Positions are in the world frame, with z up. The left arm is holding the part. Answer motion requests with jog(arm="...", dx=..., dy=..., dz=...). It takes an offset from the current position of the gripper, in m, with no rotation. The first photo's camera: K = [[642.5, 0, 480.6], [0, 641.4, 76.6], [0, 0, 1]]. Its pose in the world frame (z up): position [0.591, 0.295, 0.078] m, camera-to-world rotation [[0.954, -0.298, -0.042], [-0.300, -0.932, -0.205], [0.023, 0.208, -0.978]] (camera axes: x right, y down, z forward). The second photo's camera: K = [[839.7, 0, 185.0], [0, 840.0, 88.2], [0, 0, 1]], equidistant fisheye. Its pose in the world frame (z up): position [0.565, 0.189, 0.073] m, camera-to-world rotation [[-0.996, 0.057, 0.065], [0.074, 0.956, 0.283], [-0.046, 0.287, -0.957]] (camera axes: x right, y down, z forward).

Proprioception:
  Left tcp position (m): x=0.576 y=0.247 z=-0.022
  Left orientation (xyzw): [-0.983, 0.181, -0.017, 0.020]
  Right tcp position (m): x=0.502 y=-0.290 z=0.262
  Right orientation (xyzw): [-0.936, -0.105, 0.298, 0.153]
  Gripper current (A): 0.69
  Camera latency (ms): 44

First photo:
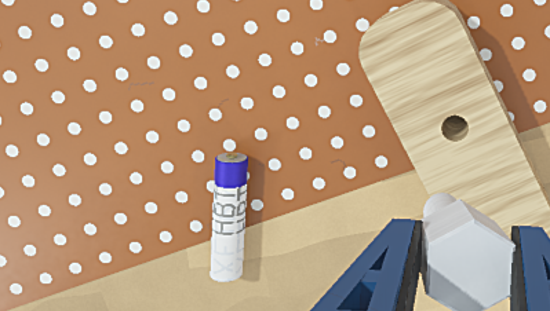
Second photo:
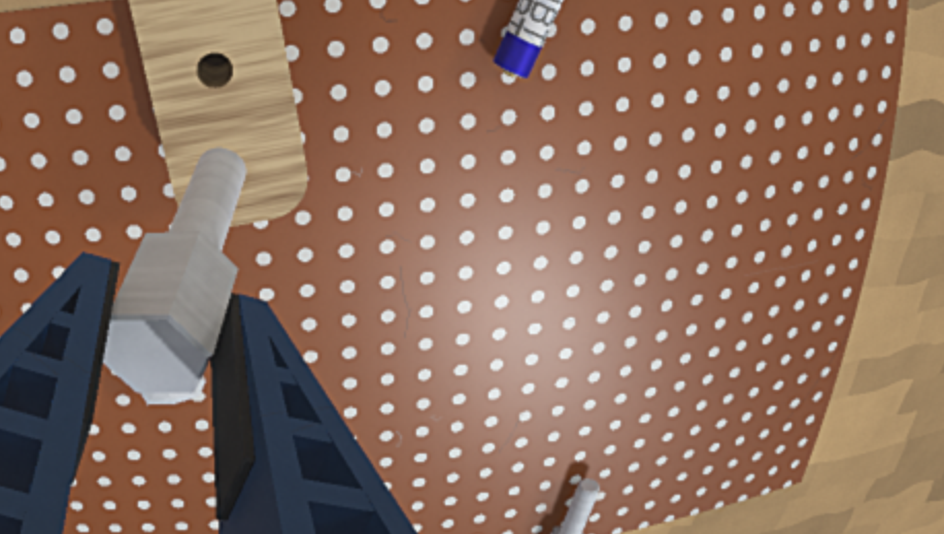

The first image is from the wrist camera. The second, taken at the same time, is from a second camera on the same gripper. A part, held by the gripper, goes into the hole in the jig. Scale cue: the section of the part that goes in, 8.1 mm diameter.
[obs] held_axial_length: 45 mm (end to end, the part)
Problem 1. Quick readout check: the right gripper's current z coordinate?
0.262
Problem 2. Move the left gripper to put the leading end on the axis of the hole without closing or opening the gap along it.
jog(arm="left", dx=0.002, dy=0.000, dz=0.000)
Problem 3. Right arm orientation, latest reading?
[-0.936, -0.105, 0.298, 0.153]
